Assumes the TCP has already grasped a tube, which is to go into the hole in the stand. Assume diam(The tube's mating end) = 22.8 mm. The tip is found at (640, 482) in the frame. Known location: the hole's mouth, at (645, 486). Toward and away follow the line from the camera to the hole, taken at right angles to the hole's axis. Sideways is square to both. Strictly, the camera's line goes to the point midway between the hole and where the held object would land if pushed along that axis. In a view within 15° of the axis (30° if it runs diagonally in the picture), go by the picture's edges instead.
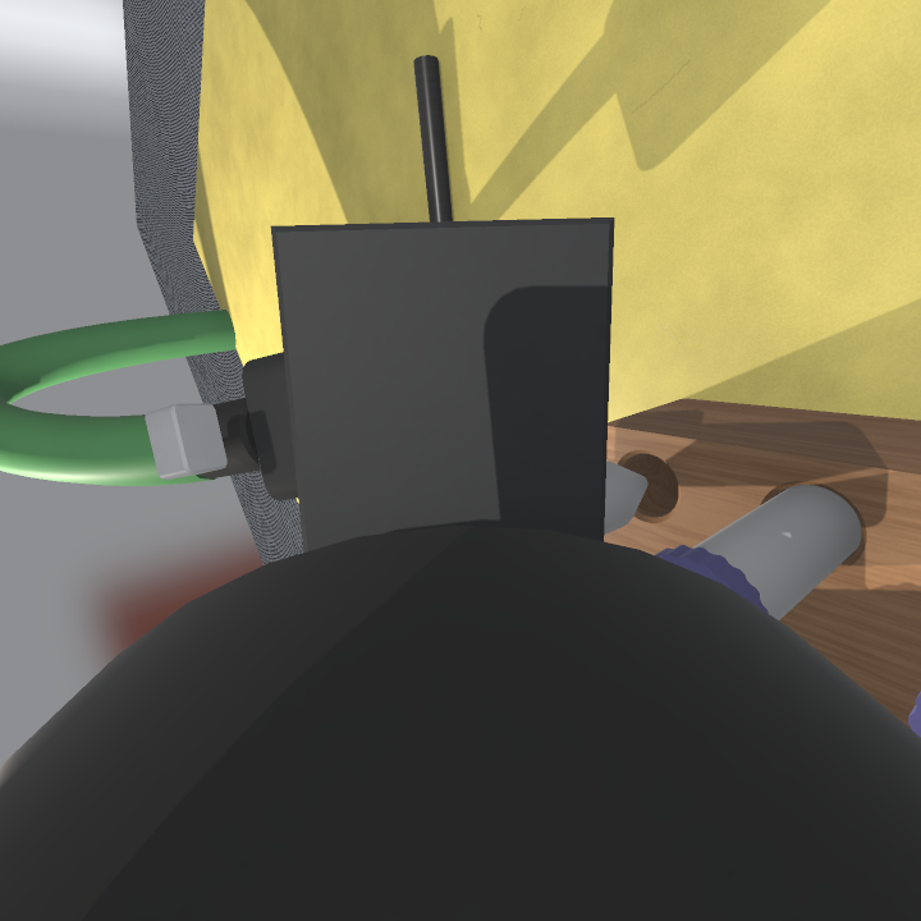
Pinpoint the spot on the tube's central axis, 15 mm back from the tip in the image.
(615, 491)
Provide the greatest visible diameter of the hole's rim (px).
68 px
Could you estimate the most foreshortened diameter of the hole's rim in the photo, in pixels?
54 px
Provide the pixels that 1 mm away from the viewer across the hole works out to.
2.3
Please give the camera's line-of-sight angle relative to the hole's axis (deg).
39°
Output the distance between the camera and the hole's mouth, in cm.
19.7 cm
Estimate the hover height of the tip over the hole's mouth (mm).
2.0 mm
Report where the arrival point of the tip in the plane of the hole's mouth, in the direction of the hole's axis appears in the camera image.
(643, 481)
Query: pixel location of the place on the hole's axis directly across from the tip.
(642, 488)
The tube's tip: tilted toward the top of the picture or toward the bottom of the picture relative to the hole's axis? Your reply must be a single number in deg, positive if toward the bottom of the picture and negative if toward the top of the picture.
3
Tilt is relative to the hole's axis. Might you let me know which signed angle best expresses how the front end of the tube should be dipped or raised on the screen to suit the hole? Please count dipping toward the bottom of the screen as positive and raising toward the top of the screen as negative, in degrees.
-3°
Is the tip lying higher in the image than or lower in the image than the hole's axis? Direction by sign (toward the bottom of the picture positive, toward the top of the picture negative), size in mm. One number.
-1.9
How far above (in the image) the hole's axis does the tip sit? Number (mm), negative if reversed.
1.9
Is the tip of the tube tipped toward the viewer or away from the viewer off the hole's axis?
away
